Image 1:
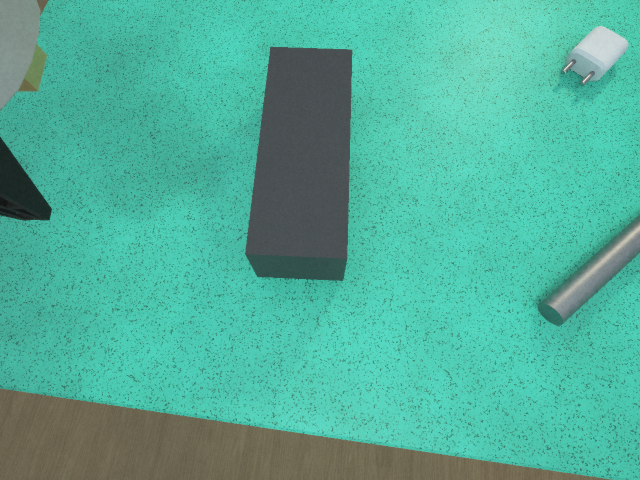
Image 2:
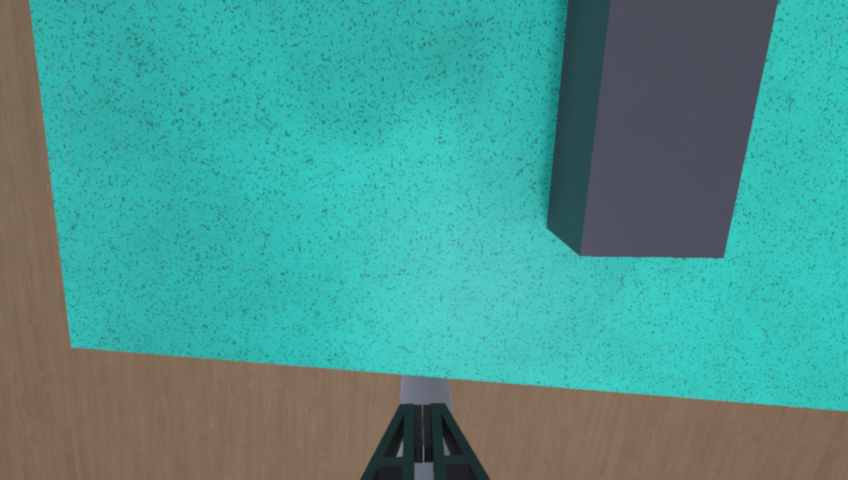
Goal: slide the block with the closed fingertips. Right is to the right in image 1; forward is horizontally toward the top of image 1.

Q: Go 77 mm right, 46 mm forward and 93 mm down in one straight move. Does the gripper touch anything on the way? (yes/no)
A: yes
